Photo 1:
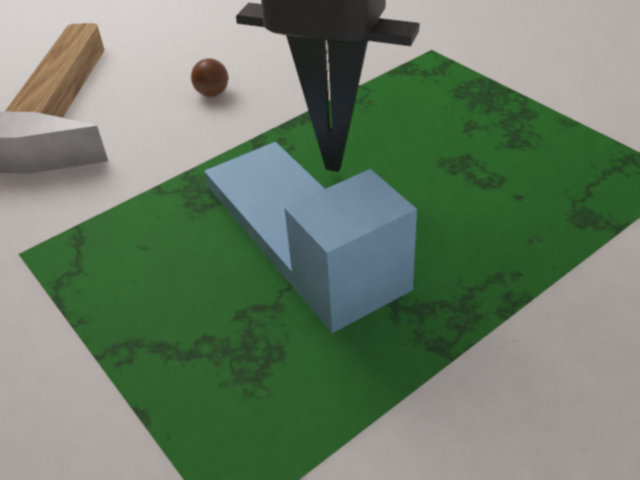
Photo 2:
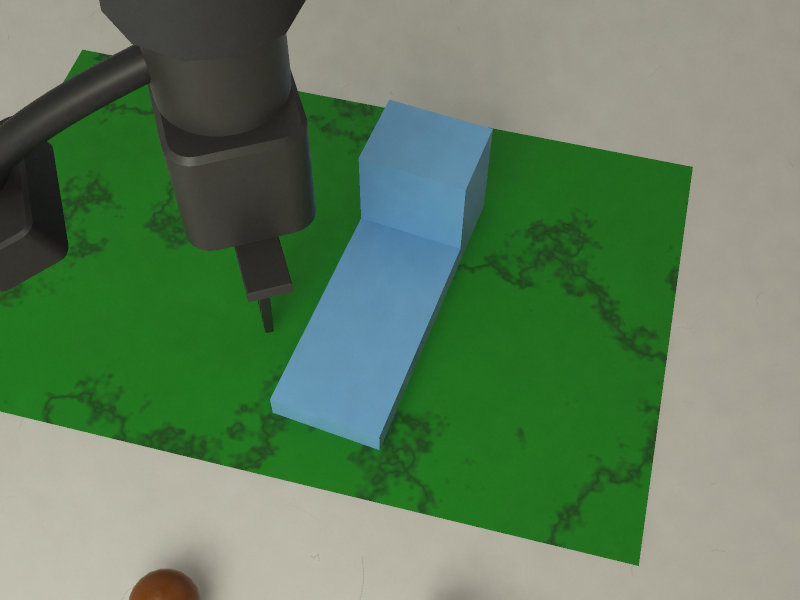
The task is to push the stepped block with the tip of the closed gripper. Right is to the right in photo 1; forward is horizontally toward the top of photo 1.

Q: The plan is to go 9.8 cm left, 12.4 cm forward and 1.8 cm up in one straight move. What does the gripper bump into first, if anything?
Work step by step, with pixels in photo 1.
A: Path of the gripper's tip: [333, 169] to [207, 60]
Height above the table: 0.5 cm to 2.3 cm
After 13.1 cm, a finger hits the ball at [222, 73].
Answer: The ball
